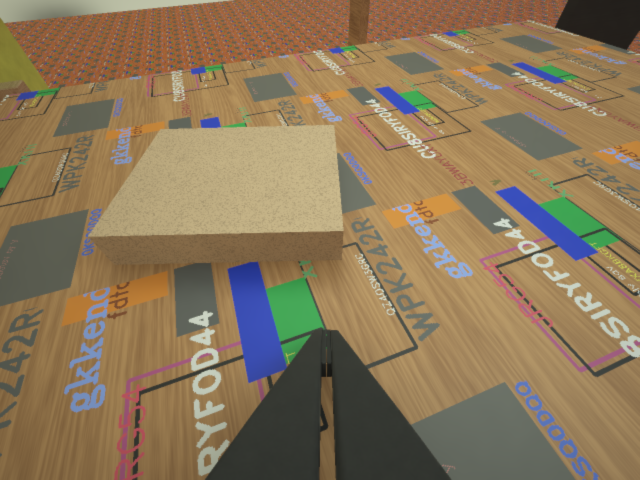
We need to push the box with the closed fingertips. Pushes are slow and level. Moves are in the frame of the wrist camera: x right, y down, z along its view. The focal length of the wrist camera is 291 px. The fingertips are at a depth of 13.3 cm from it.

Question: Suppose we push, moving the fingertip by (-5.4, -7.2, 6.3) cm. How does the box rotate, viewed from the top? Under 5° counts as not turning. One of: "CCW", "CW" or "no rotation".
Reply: no rotation
